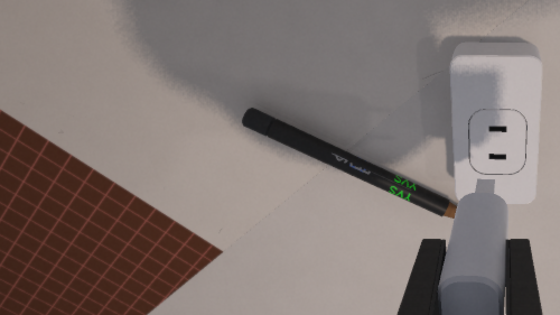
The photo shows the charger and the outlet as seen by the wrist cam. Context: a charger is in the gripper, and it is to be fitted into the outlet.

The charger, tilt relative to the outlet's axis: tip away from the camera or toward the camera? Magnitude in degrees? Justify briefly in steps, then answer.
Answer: Tip at x=486, y=196
50 mm back along its center line: x=474, y=286
If it were straight, that would be at x=481, y=289
The difference has a component of 2.4 px toward the camera
At about 2.81 px/mm, that's 2.4 / 2.81 = 0.9 mm
Its tail end leans asin(0.9 / 50) = 1° that way, so its tip points away from the camera
So: Away, 1 deg
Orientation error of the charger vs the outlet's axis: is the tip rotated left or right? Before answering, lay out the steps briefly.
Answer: Tip at x=486, y=196
50 mm back along its center line: x=474, y=286
If it were straight, that would be at x=481, y=289
The difference has a component of 7.5 px left
At about 3.66 px/mm, that's 7.5 / 3.66 = 2.0 mm
Its tail end leans asin(2.0 / 50) = 2° that way, so its tip points right
So: Right
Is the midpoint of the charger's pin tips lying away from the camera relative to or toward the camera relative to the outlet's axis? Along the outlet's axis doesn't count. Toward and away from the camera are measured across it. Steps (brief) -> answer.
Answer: Tip at x=486, y=196, outlet at x=497, y=143
Gap along the axis ≈ 37.2 mm
Pushed straight in, it lands at x=489, y=151
Its miss has a component of 8.8 px away from the camera
Scale that way ≈ 2.16 px/mm
Offset = 8.8 / 2.16 = 4.1 mm
So: Away
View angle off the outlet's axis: 25 deg
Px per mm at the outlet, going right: 2.4
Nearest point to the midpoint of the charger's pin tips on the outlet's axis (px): x=496, y=186
